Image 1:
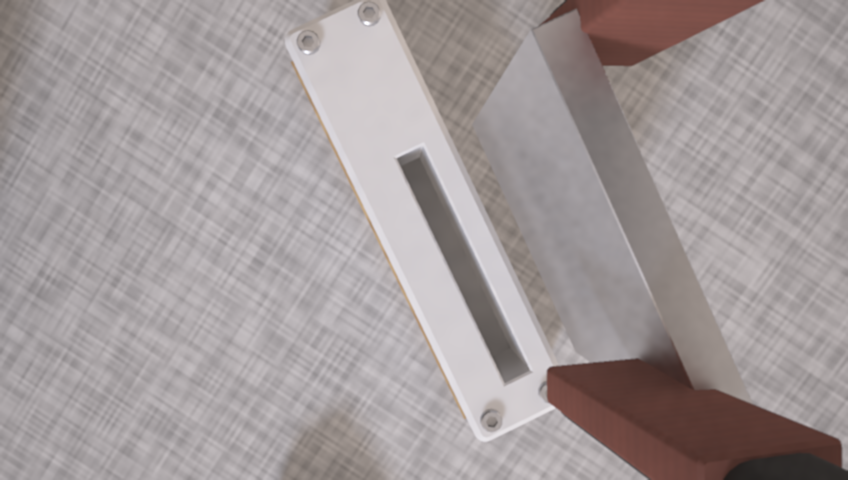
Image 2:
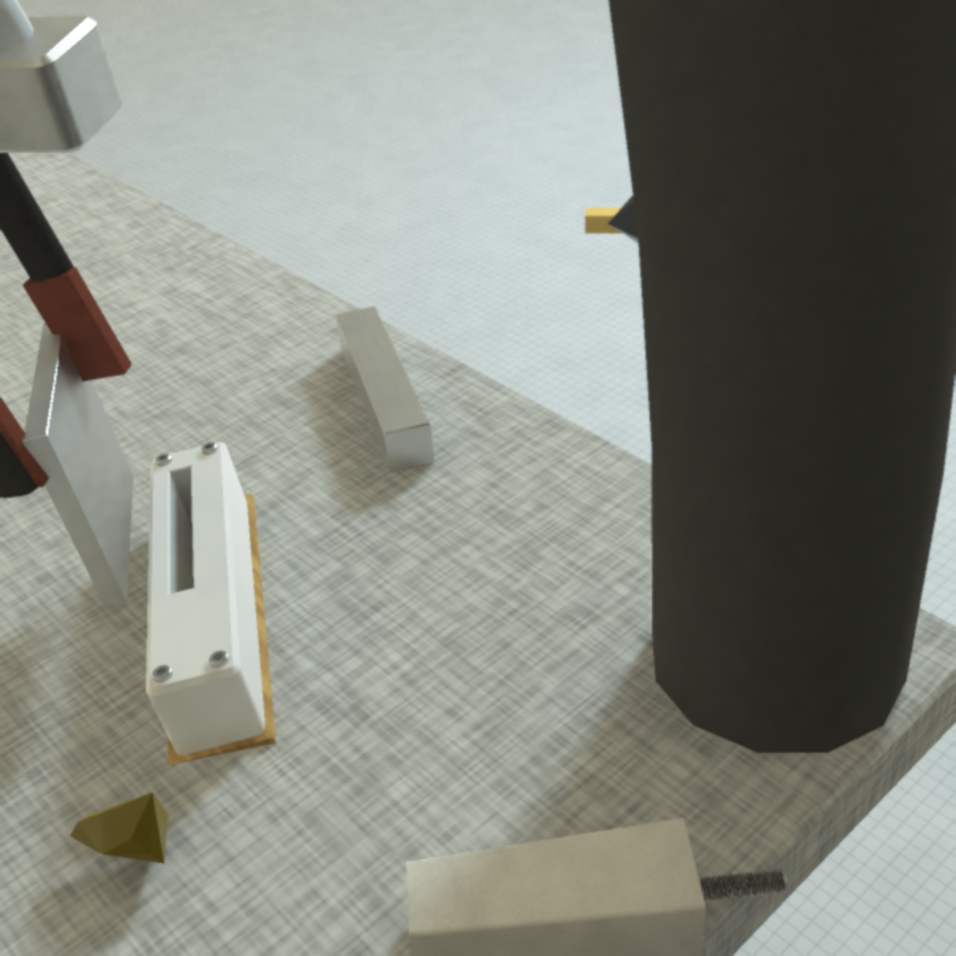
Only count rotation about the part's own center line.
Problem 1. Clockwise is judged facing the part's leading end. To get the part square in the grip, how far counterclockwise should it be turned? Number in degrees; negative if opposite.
22.6
